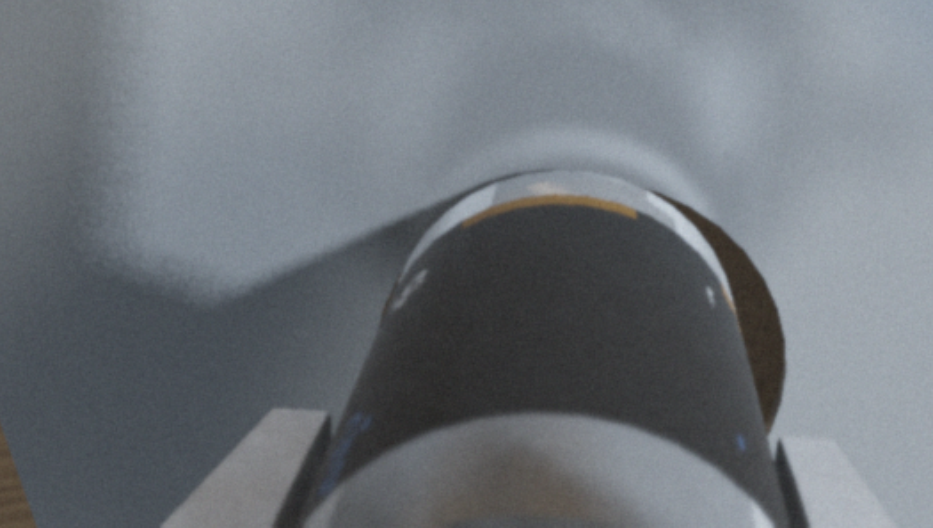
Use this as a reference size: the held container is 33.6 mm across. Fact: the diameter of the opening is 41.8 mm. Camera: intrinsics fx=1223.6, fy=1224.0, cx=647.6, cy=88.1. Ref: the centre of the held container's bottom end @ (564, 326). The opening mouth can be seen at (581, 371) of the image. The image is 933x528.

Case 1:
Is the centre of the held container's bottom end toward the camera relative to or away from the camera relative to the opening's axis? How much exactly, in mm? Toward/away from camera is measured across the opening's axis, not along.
toward, 6 mm
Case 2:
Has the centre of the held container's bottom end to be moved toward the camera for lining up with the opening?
no
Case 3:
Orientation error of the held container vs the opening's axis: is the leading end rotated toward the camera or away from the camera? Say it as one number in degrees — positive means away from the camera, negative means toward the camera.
3
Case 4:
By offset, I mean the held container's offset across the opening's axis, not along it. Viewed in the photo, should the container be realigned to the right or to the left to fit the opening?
Right
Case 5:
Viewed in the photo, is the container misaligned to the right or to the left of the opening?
Left
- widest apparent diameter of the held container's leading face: 298 px
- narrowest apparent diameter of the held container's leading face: 274 px
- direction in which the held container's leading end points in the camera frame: [-0.03, -0.24, 0.97]
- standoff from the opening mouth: 1 mm
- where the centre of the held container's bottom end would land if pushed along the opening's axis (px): (564, 321)
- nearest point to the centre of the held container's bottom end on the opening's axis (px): (581, 376)
